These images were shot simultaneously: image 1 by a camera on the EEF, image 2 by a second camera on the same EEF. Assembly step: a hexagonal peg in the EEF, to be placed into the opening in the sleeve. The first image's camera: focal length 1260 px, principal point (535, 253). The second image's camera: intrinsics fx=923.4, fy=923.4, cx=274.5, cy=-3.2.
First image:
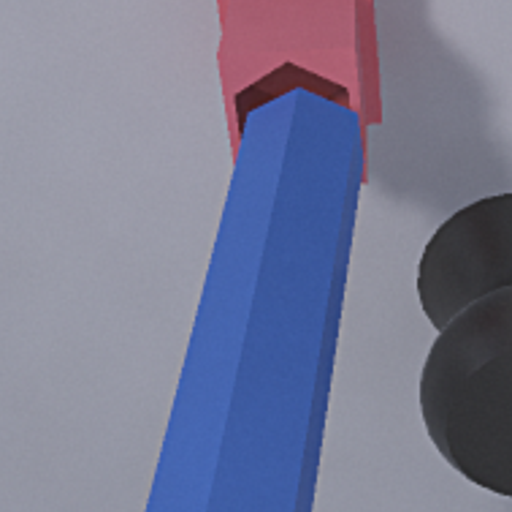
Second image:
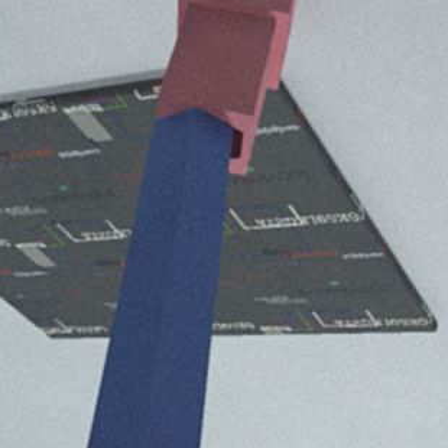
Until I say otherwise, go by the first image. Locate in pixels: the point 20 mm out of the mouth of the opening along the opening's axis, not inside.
(287, 204)
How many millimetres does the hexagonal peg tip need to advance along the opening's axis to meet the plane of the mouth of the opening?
2 mm
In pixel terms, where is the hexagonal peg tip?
(307, 137)
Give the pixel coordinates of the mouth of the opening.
(294, 121)
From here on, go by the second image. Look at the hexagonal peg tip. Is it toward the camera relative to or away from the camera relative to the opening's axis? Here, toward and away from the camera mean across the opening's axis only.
toward
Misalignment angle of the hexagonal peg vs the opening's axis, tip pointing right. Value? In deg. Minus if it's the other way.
-5
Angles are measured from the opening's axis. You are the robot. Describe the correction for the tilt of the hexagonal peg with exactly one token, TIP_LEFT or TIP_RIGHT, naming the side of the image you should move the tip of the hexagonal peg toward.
TIP_RIGHT
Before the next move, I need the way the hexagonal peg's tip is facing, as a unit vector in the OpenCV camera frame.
[0.03, -0.56, 0.83]
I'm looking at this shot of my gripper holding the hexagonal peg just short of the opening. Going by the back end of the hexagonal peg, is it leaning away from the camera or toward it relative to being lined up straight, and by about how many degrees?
Toward the camera, 14°
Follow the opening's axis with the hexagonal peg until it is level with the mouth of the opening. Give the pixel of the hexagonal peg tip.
(195, 131)
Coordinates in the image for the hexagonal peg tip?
(192, 140)
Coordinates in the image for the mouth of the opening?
(203, 137)
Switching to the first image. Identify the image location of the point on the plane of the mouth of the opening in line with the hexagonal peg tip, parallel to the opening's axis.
(307, 131)
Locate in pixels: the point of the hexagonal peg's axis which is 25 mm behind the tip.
(275, 294)
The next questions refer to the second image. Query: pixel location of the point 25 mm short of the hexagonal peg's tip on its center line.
(173, 264)
